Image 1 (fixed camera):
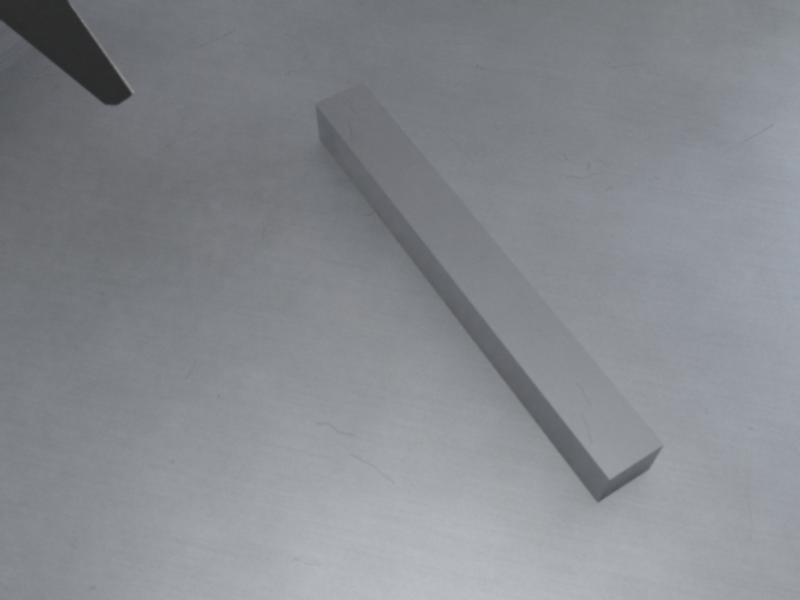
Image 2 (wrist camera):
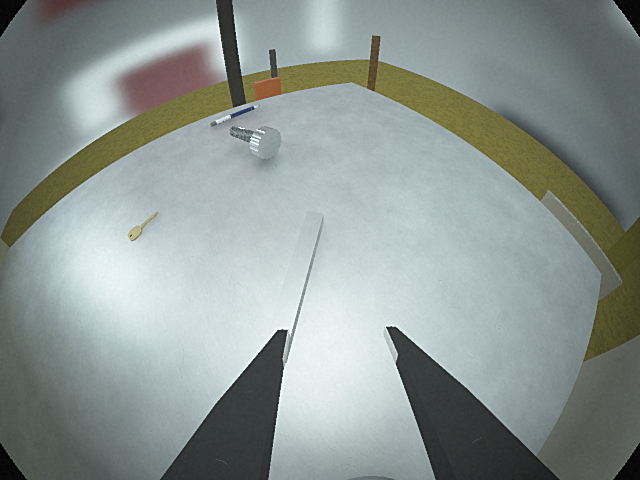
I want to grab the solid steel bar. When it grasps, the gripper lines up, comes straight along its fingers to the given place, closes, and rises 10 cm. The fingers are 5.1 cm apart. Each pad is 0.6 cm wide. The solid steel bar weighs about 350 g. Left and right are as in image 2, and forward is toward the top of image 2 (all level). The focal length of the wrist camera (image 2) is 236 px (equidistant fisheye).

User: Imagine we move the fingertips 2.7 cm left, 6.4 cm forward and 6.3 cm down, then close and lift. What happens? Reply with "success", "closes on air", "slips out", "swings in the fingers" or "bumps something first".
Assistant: success

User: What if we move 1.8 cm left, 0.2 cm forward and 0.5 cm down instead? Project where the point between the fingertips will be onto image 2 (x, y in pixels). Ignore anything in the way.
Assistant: [304, 331]

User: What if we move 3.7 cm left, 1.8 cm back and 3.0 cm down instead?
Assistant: [276, 368]

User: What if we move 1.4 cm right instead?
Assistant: [362, 331]

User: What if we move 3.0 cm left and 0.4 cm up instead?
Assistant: [280, 330]

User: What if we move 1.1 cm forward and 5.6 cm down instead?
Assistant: [331, 335]

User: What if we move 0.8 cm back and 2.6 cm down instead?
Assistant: [334, 353]

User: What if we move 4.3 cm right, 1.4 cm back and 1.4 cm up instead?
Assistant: [427, 347]
